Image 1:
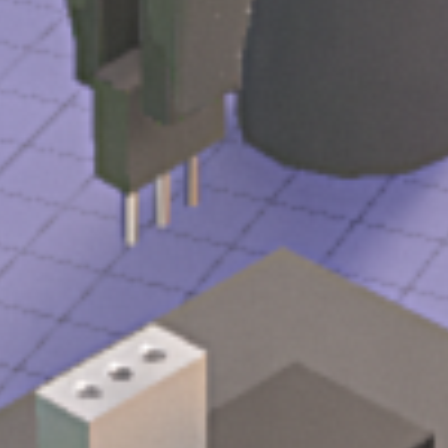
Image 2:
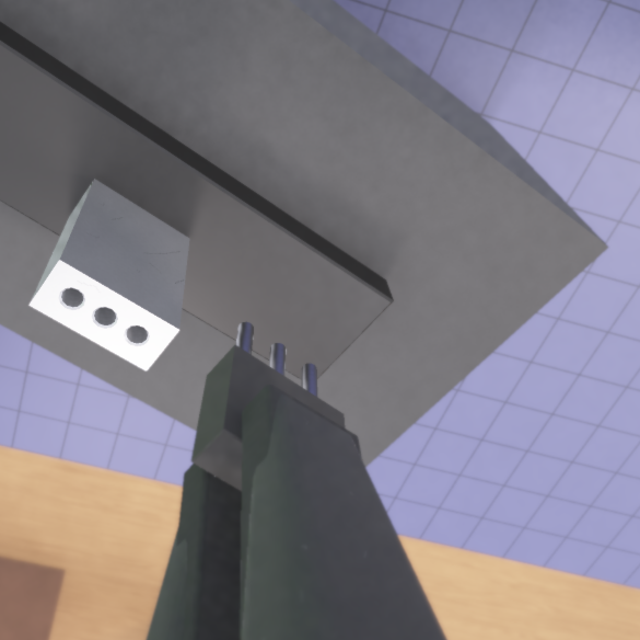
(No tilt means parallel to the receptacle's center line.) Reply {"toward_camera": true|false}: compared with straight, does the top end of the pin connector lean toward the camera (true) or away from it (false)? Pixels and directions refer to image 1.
{"toward_camera": true}
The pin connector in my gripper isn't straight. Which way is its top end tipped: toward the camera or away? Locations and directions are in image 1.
Toward the camera.
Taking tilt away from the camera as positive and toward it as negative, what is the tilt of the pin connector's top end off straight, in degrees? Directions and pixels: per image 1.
-5°
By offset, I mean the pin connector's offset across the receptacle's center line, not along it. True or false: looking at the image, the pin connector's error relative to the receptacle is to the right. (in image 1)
True
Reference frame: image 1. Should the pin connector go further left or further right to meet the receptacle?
left
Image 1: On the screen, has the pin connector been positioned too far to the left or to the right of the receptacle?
It has been positioned too far to the right.
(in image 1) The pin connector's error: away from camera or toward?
Away from the camera.
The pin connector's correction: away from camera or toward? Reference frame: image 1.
Toward the camera.
